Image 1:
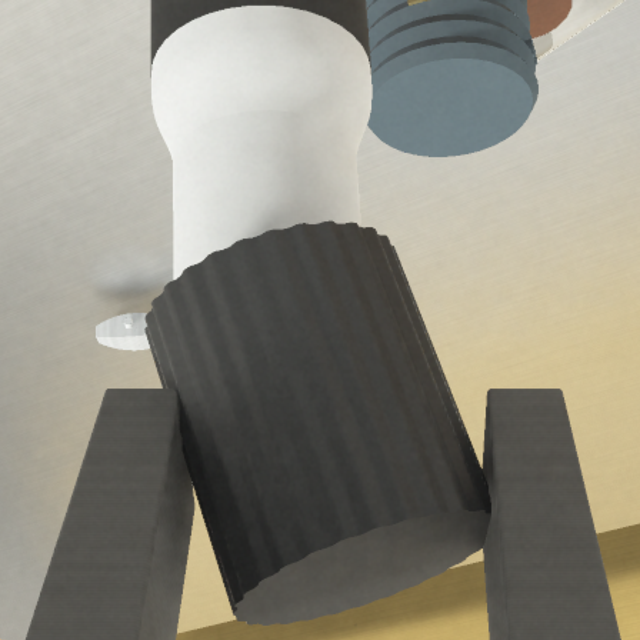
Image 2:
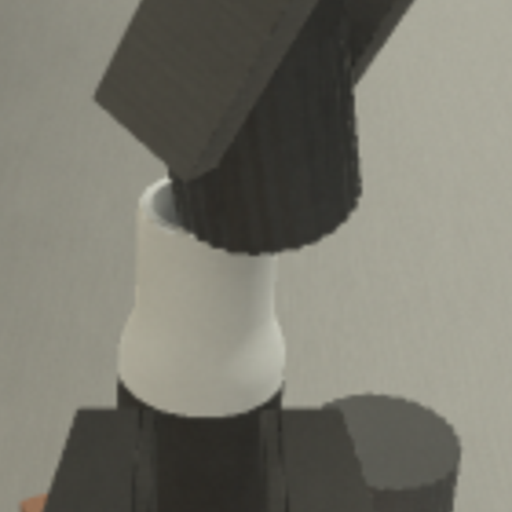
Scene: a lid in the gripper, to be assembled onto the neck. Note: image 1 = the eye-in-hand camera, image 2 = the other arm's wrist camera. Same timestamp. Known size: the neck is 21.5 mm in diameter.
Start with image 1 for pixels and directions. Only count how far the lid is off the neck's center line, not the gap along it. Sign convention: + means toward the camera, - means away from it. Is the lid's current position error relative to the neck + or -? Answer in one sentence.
The error is +.
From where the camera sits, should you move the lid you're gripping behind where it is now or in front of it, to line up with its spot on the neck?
Behind
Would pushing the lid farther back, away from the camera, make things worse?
No
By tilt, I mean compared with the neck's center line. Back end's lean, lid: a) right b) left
a
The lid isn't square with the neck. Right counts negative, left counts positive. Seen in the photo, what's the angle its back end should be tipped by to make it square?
15°
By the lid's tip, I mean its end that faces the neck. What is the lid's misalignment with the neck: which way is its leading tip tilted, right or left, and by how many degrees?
Left, 15 degrees
